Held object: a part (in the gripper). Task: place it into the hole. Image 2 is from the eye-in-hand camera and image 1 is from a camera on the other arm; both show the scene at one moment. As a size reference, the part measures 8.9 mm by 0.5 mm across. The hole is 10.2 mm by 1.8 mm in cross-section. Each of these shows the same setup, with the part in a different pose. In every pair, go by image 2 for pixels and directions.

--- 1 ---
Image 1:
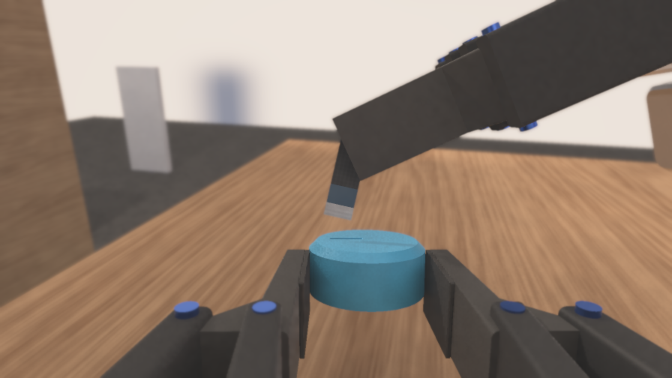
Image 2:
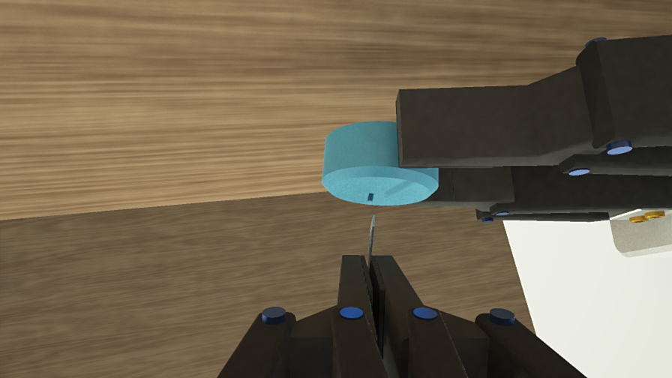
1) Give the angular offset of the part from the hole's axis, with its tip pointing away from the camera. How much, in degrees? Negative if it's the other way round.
13

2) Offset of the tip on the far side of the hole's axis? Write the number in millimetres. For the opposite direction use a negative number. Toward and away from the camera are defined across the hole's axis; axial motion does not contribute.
3.0

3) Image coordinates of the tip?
(372, 220)

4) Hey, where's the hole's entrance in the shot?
(370, 197)

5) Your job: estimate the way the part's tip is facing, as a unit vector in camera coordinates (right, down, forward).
[0.12, -0.87, 0.48]

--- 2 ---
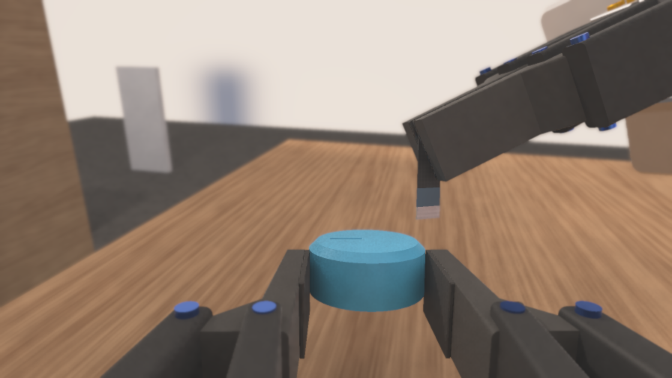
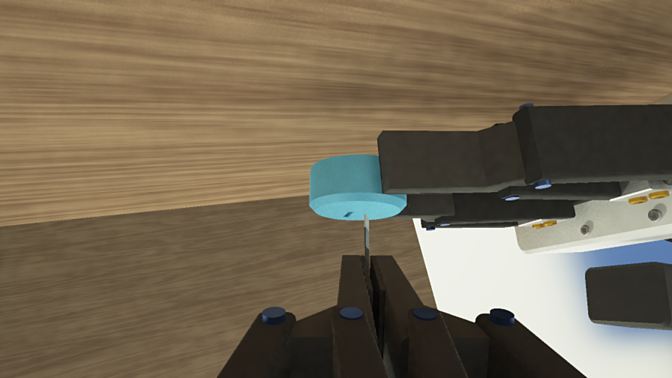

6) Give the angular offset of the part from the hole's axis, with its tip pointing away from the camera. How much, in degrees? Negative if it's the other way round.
0

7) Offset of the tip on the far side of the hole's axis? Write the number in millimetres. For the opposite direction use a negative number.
-25.7

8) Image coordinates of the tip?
(366, 217)

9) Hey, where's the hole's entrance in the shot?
(348, 214)

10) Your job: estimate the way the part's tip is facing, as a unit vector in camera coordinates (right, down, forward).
[0.01, -0.96, 0.28]

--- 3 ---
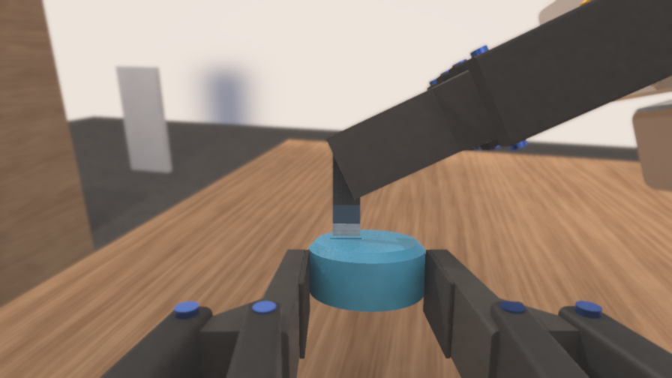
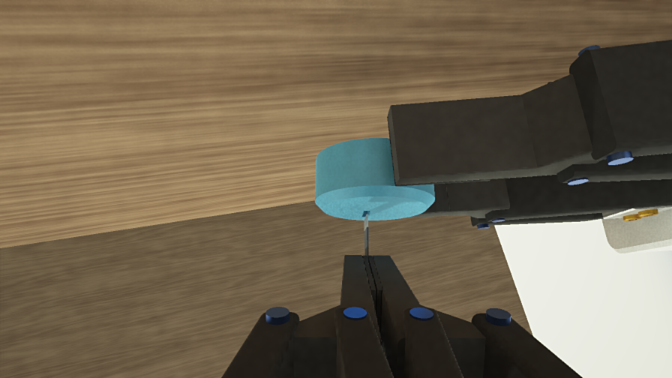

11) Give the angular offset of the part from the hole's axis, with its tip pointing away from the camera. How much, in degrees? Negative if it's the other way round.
0

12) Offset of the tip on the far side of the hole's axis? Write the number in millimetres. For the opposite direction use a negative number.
0.0

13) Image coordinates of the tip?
(366, 217)

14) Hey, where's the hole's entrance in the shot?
(366, 214)

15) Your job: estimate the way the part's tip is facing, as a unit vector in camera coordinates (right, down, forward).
[0.01, -0.96, 0.28]
